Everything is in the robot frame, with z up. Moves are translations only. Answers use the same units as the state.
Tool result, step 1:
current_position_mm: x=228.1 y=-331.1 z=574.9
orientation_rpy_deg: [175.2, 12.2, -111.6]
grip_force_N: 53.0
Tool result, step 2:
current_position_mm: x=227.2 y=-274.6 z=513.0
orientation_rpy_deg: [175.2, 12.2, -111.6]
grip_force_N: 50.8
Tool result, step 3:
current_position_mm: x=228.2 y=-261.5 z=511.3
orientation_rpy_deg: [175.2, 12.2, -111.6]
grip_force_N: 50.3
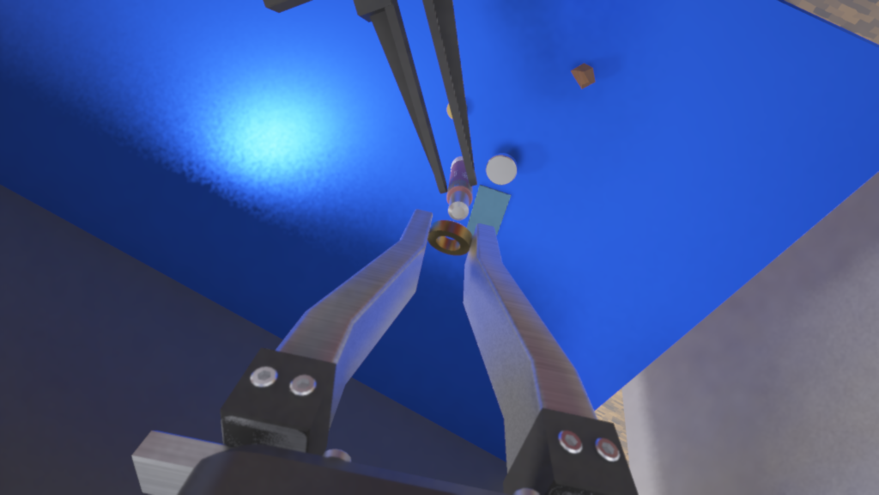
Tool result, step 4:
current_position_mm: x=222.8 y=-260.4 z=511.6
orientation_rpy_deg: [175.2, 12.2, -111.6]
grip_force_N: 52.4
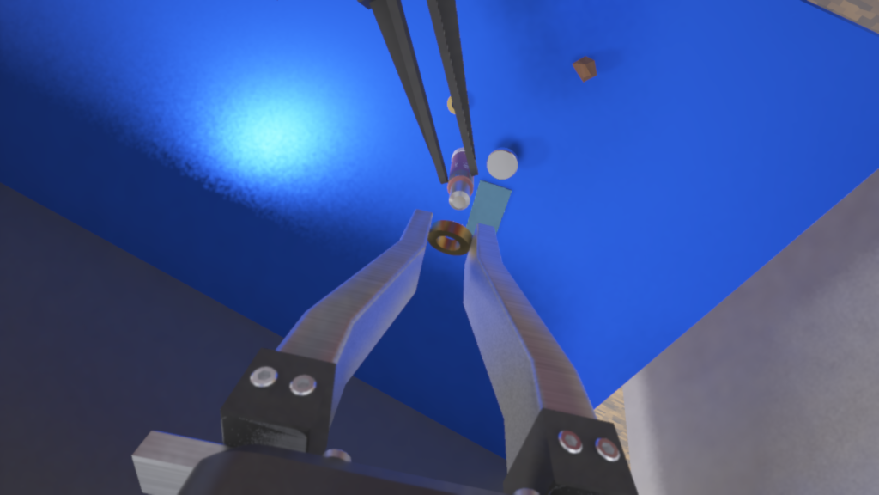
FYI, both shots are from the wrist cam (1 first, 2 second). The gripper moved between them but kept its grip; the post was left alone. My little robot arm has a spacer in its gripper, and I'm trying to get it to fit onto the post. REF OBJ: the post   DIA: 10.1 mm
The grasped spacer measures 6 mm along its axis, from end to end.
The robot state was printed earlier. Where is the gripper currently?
x=222.8 y=-260.4 z=511.6
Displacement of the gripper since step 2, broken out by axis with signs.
x=-4.4 y=14.2 z=-1.4
